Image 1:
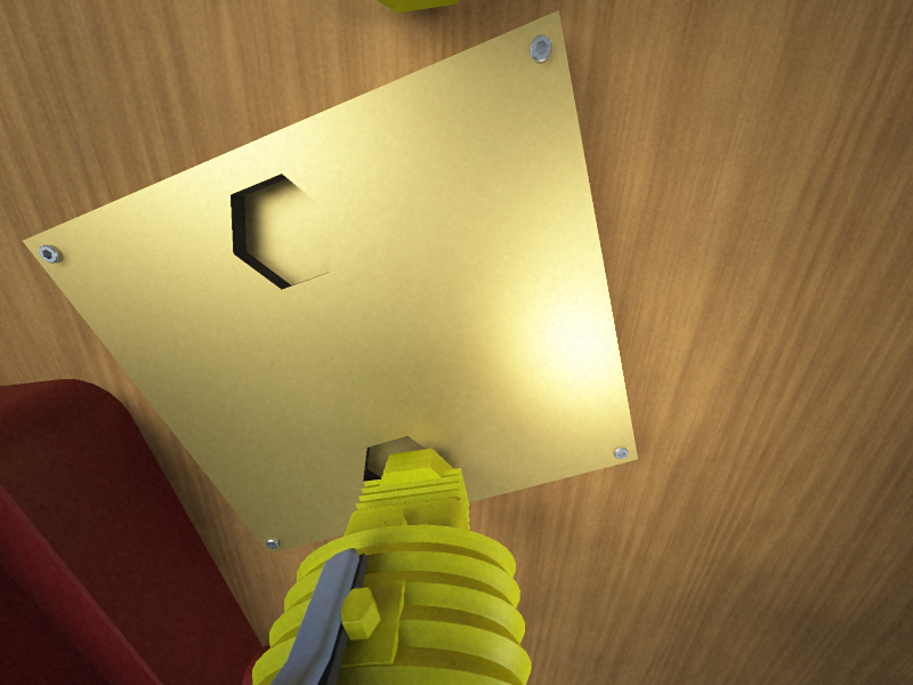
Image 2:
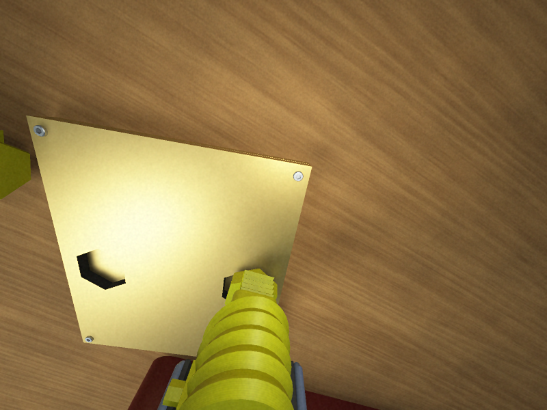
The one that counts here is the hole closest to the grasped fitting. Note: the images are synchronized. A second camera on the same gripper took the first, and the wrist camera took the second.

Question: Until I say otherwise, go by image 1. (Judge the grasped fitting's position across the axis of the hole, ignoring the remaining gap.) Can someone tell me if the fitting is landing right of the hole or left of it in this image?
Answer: It's landing right of it.

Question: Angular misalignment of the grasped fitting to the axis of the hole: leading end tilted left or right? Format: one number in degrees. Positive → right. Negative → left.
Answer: 0.5

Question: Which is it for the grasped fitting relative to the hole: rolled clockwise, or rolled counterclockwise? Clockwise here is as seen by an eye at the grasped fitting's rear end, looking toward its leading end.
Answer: clockwise

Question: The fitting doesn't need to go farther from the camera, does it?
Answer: No, it doesn't.

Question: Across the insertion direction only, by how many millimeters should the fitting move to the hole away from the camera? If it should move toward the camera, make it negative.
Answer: -1.3 mm

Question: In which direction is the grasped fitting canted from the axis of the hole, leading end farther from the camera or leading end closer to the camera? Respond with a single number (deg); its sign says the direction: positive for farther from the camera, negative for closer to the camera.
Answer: -0.4
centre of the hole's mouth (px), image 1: (401, 470)
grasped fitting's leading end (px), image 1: (419, 478)
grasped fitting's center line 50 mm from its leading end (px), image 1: (392, 655)
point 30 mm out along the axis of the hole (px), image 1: (384, 550)
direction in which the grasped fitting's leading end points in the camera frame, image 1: [0.01, -0.37, 0.93]
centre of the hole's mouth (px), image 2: (244, 290)
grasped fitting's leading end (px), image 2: (252, 286)
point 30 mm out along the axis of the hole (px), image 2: (234, 340)
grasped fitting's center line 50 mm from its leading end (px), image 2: (237, 392)
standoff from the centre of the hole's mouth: 1.3 mm
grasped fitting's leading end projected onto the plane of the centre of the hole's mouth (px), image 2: (252, 285)
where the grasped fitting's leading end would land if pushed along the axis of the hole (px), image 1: (420, 475)

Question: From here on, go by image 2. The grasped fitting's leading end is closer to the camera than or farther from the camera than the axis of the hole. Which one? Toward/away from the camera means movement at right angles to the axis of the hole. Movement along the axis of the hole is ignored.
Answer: closer

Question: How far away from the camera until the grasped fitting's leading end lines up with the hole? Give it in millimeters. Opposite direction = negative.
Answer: 5.3

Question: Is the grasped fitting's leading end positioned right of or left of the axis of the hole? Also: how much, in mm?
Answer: right, 4.5 mm

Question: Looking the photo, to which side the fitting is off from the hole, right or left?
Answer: Right
